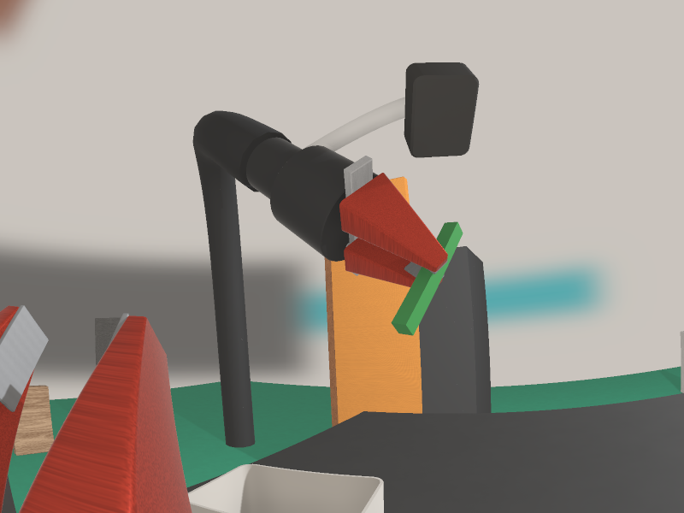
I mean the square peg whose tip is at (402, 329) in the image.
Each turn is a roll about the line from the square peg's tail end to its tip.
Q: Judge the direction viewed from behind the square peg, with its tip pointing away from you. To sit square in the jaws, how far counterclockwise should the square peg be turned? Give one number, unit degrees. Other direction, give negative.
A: 30
